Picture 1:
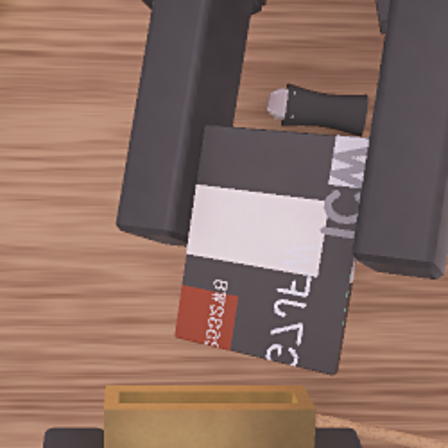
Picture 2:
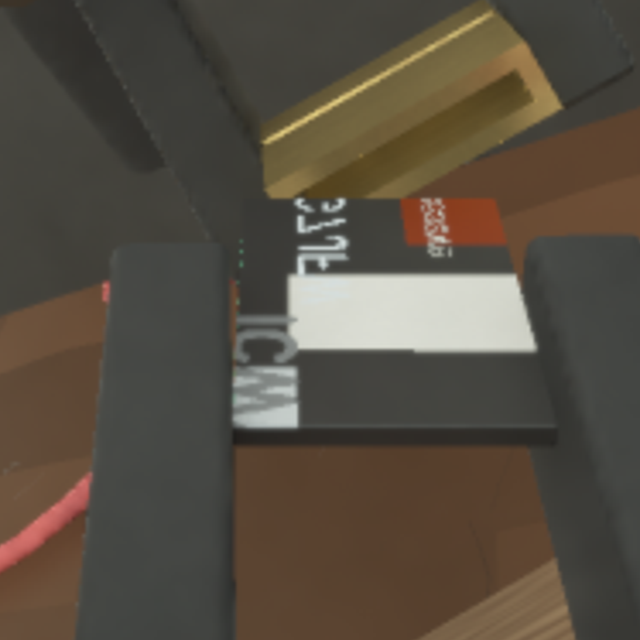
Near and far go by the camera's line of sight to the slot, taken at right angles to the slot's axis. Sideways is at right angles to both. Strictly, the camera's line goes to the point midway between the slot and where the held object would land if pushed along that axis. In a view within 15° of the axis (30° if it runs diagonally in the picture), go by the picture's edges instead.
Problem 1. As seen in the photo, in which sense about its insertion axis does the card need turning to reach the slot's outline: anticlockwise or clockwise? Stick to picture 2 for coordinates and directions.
anticlockwise
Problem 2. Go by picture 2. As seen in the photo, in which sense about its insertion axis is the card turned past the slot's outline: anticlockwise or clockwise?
clockwise
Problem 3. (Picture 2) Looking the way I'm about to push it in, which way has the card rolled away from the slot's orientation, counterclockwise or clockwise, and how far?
Clockwise, 30°.
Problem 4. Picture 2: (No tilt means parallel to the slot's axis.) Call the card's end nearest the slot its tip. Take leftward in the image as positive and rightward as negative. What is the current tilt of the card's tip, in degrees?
-6°
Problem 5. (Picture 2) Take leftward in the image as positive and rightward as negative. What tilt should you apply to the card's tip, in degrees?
6°
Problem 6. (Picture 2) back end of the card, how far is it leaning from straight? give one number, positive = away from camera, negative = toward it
+10°
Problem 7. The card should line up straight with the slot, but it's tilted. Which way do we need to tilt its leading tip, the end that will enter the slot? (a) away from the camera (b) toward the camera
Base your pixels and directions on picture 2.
a
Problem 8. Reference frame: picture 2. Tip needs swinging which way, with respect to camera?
Away from the camera.
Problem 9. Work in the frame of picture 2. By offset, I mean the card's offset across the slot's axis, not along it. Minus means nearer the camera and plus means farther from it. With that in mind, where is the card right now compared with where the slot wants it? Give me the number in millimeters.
+1.8 mm
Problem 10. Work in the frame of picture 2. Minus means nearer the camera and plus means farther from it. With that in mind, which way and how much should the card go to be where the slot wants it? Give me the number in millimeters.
-1.8 mm
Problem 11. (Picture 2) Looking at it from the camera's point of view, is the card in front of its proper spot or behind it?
behind
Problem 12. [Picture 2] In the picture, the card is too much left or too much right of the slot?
Too much left
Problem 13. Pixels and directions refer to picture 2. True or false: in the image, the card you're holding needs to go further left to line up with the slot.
False
